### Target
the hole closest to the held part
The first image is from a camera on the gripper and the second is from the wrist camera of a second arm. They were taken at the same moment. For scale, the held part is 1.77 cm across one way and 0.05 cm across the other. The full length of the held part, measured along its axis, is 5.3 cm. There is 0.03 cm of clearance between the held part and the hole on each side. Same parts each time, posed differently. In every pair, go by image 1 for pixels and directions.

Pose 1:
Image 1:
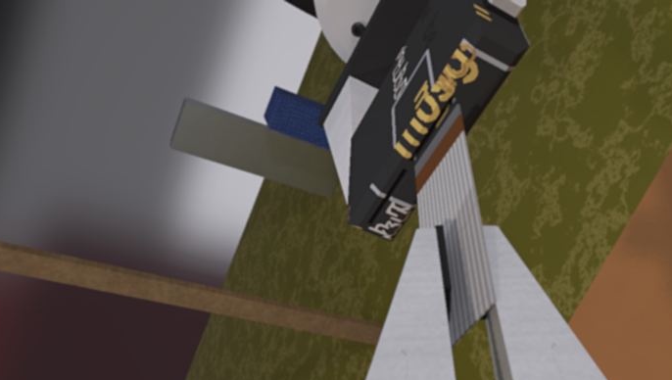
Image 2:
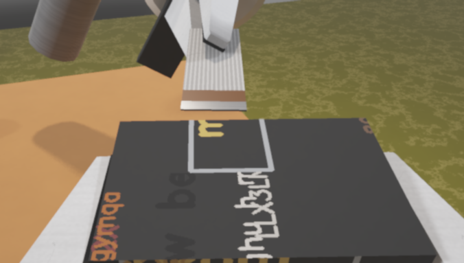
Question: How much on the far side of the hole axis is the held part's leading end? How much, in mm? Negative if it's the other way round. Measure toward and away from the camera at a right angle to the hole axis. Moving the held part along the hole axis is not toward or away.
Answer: -2.8
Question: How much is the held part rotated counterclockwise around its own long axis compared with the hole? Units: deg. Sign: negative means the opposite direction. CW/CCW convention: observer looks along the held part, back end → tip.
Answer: 0
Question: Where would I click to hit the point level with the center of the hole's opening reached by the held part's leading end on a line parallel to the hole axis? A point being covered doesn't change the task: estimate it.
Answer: (433, 119)
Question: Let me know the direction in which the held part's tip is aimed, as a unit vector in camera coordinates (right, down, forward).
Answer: [-0.04, -0.67, 0.74]

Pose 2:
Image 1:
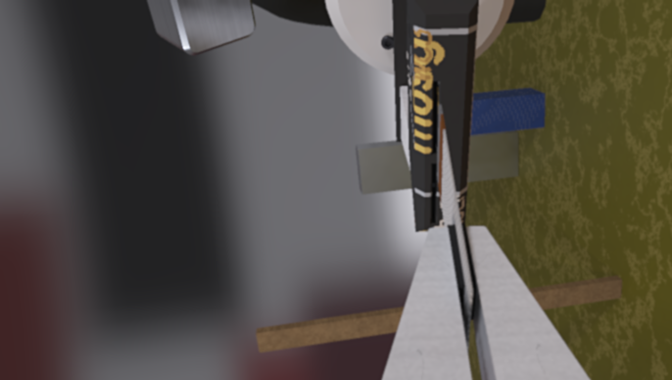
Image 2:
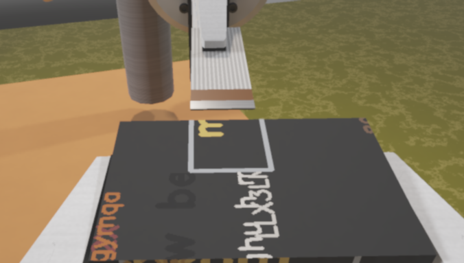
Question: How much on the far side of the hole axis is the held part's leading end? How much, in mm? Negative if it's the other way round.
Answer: 0.0
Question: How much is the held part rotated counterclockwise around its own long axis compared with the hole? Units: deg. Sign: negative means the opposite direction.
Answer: 0
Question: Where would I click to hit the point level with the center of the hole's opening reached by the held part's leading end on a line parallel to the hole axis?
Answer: (435, 119)
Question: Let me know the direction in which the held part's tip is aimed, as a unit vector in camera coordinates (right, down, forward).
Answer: [-0.05, -0.65, 0.76]
